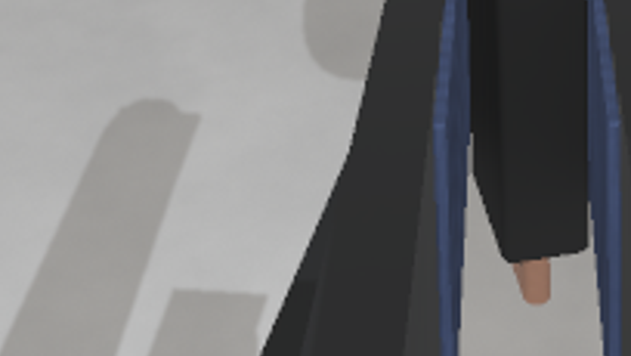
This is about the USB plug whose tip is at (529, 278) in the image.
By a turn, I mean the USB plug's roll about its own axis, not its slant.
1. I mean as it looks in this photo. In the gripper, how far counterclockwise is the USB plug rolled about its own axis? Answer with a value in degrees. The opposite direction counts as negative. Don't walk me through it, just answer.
+13
